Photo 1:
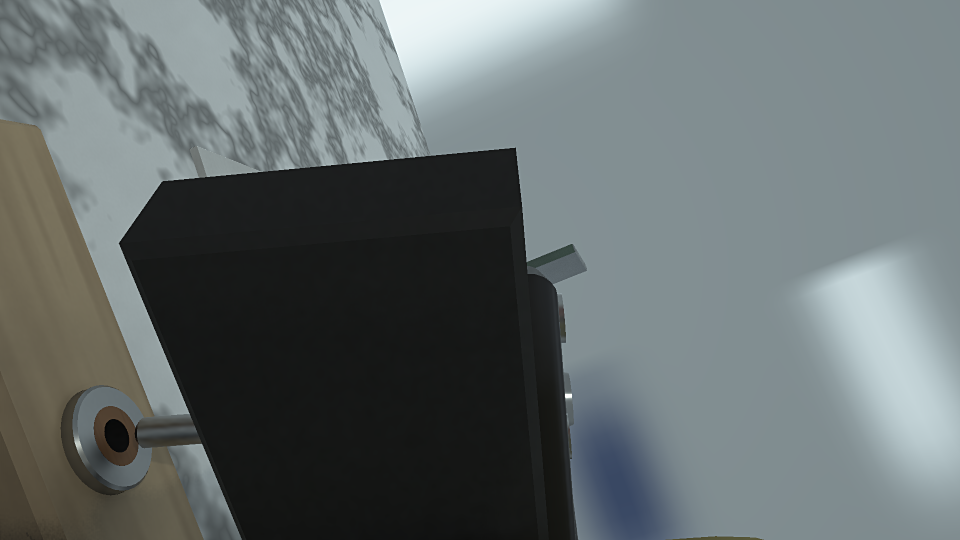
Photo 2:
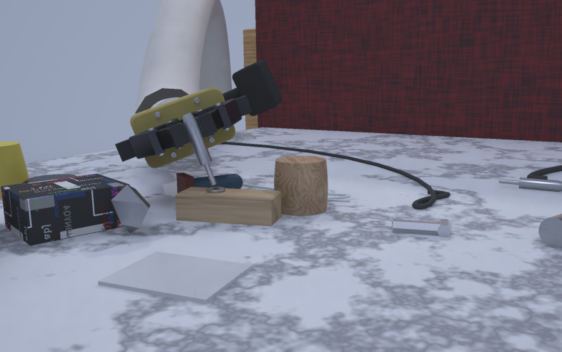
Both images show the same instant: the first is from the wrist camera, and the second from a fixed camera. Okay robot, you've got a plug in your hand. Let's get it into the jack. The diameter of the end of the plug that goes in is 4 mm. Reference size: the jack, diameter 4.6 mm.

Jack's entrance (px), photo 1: (116, 435)
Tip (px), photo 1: (139, 433)
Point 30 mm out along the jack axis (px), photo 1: (316, 355)
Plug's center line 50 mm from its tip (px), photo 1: (518, 402)
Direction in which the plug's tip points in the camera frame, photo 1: [-1.00, 0.09, 0.05]
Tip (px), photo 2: (214, 185)
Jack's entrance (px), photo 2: (215, 188)
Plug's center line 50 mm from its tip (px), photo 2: (190, 122)
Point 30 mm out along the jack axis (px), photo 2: (214, 149)
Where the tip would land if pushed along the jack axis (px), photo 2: (214, 188)
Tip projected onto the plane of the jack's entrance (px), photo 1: (121, 440)
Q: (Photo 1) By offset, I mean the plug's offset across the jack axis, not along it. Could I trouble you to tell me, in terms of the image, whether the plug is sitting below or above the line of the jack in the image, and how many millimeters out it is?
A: Below, 0.8 mm
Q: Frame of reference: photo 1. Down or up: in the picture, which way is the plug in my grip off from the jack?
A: down
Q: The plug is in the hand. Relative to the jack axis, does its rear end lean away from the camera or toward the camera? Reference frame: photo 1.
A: Away
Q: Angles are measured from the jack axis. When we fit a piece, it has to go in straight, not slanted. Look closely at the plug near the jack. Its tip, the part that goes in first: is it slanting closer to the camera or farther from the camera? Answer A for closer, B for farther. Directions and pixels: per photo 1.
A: A
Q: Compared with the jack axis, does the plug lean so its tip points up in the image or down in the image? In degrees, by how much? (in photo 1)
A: Up, 17 degrees
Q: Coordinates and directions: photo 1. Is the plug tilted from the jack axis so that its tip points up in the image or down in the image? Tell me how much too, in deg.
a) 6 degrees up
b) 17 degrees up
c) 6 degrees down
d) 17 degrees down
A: b
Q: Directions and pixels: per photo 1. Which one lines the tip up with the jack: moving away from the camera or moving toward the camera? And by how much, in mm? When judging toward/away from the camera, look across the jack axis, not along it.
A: Toward, 0.5 mm
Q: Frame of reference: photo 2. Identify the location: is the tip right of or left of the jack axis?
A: Left
